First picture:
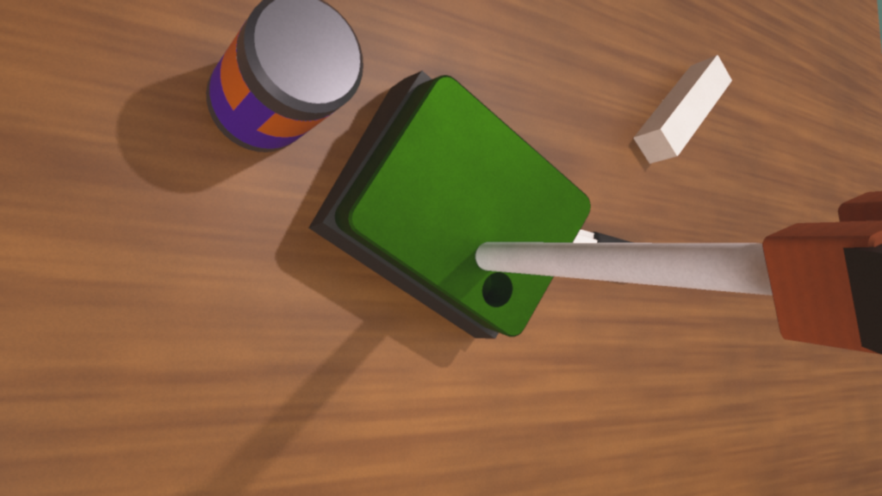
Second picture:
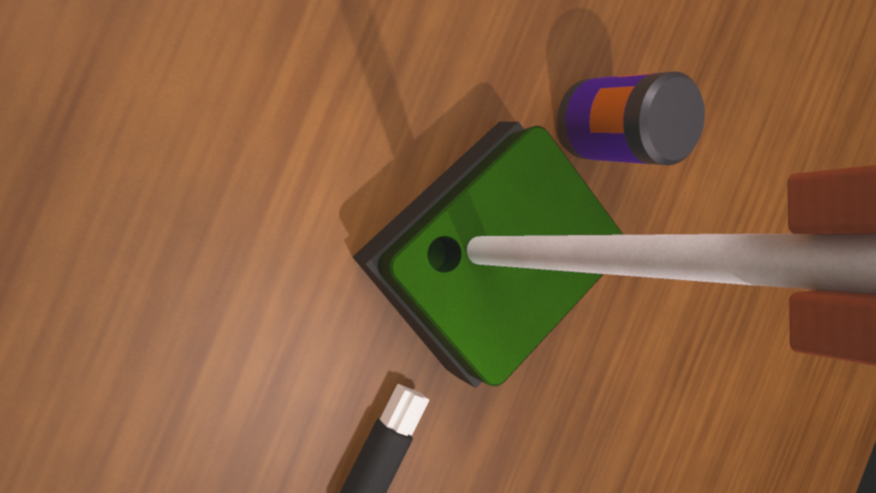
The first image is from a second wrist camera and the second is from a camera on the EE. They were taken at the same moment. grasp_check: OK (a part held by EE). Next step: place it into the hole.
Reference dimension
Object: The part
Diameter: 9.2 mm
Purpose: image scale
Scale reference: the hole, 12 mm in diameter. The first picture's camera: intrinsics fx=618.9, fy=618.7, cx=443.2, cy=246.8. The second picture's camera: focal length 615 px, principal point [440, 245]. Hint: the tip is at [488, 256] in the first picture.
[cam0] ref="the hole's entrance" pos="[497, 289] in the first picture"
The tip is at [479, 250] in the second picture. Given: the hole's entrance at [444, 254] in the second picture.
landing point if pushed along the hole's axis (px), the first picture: [487, 256]
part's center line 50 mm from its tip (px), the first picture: [582, 260]
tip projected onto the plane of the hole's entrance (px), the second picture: [478, 250]
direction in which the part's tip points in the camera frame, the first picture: [-0.42, -0.01, 0.91]
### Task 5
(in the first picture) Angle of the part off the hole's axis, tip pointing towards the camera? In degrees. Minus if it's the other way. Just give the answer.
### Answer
-2
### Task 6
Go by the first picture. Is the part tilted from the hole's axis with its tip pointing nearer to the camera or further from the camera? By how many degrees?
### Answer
further, 2°
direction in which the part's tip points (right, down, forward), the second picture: [-0.42, -0.01, 0.91]
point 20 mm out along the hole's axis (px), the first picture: [531, 298]
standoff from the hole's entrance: 0.5 mm
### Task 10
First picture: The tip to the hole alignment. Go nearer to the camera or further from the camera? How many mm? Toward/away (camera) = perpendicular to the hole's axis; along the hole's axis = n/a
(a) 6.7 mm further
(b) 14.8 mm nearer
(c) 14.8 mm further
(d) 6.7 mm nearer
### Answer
a
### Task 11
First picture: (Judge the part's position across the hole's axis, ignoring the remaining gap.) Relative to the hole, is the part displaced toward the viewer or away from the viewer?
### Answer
Toward the viewer
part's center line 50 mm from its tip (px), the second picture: [572, 253]
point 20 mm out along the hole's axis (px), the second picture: [469, 256]
